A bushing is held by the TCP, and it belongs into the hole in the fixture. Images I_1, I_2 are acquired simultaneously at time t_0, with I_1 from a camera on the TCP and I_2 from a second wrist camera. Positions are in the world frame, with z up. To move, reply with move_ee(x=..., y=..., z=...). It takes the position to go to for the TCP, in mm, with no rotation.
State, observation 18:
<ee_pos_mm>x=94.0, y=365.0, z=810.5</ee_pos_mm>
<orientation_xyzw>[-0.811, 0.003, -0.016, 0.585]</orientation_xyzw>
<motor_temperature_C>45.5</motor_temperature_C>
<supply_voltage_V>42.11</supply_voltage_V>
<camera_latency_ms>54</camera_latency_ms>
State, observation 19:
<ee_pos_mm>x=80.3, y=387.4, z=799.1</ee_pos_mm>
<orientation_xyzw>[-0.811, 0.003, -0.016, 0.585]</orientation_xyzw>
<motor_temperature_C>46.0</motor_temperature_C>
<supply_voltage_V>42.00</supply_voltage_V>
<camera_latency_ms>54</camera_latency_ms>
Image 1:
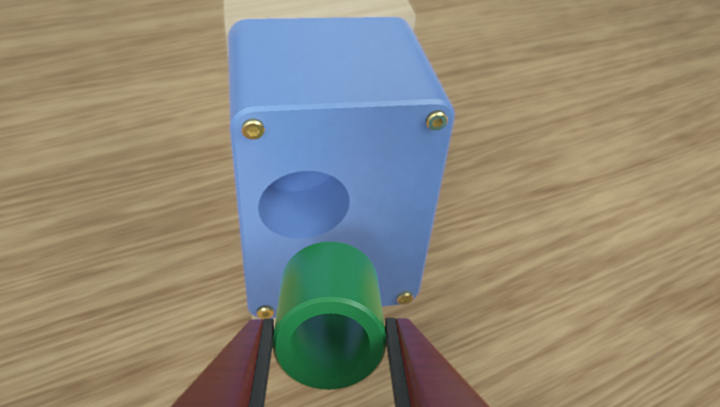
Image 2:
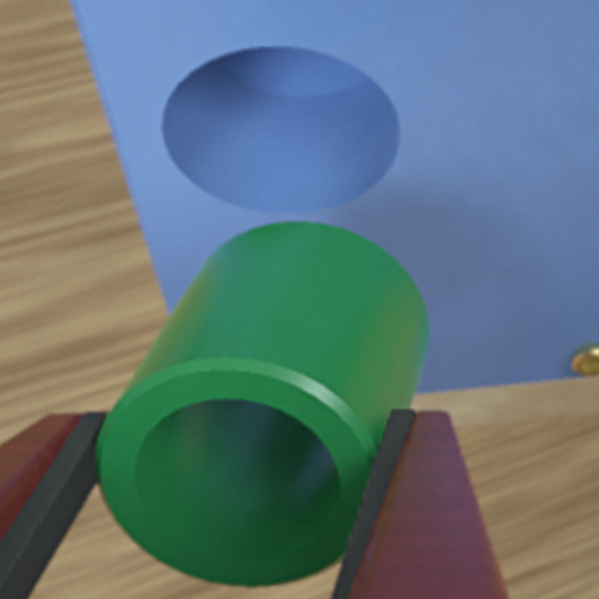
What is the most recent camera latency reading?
54 ms
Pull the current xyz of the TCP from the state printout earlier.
x=80.3, y=387.4, z=799.1
